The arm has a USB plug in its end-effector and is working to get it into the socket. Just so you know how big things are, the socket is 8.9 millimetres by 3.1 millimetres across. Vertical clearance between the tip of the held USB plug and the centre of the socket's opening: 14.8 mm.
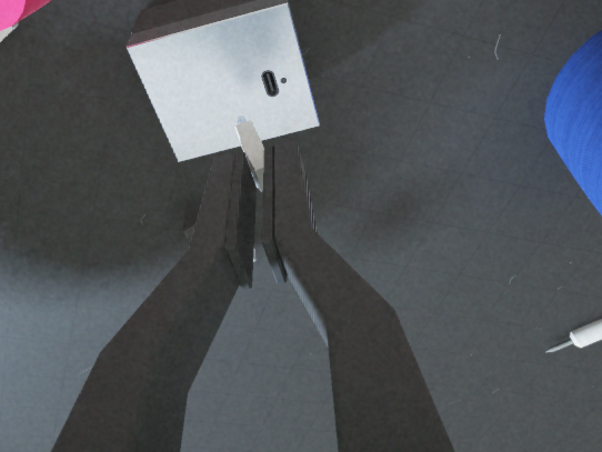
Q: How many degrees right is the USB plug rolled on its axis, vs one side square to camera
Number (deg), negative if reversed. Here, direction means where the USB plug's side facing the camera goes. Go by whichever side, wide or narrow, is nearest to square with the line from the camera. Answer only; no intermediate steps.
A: 3
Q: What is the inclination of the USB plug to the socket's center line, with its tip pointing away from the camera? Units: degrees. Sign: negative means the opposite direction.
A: -1
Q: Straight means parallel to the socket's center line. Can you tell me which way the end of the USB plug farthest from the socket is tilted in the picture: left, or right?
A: Right
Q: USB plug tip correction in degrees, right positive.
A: 12
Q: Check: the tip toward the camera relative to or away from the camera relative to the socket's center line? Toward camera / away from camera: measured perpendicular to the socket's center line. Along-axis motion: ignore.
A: Away
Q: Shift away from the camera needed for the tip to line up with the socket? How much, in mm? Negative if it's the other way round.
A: -5
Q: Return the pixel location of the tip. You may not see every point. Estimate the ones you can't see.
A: (243, 126)
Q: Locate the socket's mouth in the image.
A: (270, 83)
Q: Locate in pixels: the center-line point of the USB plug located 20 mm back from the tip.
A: (260, 168)
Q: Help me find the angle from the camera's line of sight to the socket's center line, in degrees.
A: 30 deg
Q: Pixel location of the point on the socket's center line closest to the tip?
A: (273, 108)
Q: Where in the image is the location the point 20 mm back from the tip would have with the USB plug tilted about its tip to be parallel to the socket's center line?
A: (244, 170)
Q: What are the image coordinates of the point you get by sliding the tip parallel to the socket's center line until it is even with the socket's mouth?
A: (242, 100)
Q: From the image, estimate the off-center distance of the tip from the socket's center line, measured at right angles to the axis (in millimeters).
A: 11 mm
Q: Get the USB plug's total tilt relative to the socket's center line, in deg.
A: 12 deg
